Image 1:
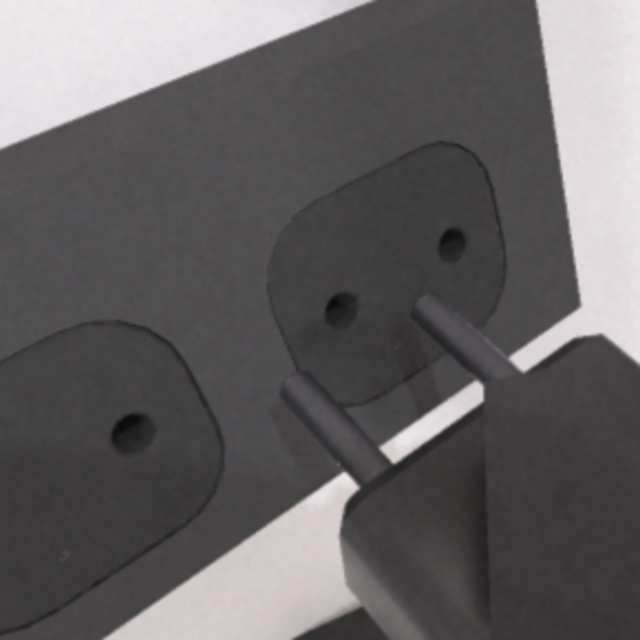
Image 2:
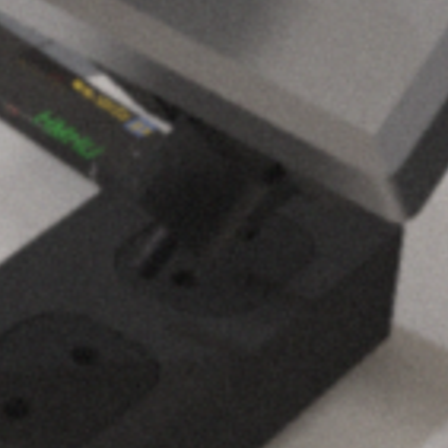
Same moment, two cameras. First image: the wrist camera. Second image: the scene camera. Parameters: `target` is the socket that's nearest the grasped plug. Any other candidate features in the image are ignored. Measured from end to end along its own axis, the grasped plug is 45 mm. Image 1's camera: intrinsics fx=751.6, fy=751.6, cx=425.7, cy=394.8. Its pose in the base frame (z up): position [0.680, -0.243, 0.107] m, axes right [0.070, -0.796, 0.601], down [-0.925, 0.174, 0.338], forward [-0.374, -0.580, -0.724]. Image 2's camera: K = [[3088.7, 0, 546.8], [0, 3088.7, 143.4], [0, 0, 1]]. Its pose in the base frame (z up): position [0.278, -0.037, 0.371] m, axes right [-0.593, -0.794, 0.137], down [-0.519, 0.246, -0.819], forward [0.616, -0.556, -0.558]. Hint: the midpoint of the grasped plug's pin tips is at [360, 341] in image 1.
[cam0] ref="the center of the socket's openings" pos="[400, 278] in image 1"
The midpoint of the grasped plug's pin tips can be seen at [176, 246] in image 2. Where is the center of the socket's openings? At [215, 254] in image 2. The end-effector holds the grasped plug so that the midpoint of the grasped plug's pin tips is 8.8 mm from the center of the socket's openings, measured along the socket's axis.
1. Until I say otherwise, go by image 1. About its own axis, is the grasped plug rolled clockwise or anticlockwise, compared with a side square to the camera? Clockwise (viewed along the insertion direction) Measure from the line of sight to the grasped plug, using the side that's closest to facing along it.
clockwise
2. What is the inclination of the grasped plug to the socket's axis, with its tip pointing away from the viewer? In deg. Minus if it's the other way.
-19
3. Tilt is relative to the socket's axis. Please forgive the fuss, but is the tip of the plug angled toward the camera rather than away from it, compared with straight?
Yes
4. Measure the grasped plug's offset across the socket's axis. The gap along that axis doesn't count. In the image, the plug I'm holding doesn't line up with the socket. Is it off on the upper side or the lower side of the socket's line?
lower
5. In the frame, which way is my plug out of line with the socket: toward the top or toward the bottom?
bottom
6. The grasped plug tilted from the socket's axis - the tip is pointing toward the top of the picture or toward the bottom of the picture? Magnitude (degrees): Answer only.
up, 17°
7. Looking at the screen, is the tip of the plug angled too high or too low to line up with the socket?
Too high
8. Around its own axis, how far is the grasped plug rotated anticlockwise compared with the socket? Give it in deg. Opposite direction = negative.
0
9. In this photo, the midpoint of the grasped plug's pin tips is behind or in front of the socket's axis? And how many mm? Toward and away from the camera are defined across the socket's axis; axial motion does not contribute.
in front, 9 mm
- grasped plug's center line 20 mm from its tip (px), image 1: [473, 456]
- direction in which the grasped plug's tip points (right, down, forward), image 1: [-0.64, -0.64, 0.41]
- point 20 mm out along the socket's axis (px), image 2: [223, 166]
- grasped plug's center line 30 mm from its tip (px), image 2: [246, 151]
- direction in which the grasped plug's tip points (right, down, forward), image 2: [-0.48, 0.57, 0.66]
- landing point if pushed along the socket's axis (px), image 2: [173, 285]
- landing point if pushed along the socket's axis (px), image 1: [322, 321]
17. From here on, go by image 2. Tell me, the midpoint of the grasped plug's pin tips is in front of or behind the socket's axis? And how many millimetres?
in front, 10 mm
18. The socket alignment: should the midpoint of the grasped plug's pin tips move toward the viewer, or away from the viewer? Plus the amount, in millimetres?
away, 10 mm
